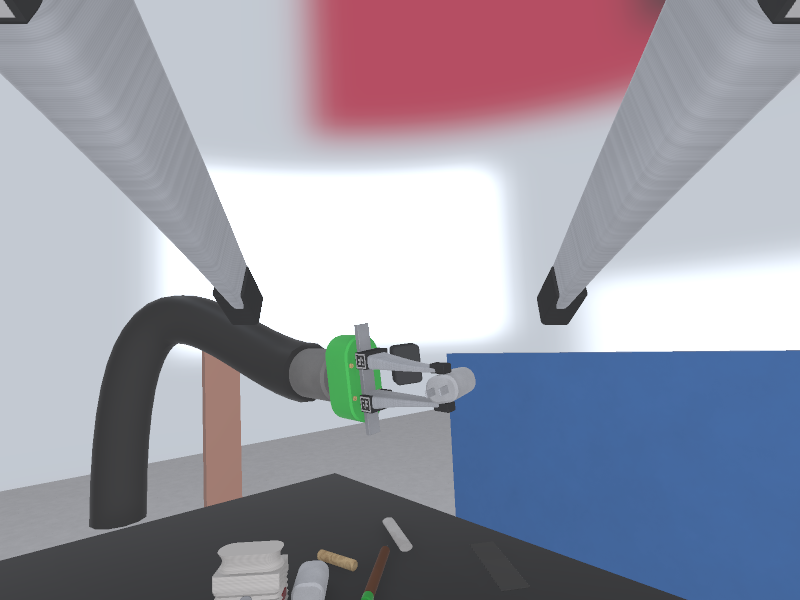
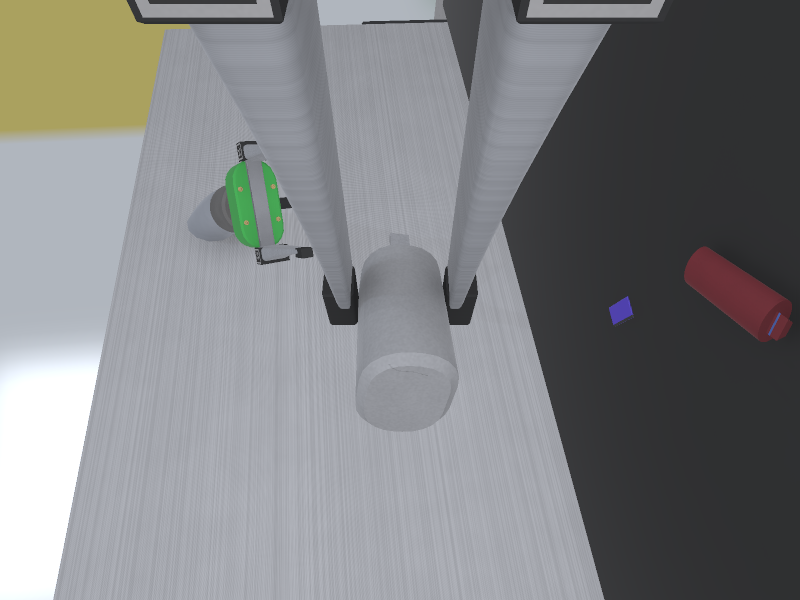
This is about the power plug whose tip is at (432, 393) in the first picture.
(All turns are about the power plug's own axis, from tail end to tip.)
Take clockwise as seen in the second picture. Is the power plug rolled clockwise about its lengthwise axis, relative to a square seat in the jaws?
yes
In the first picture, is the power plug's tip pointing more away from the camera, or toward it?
toward
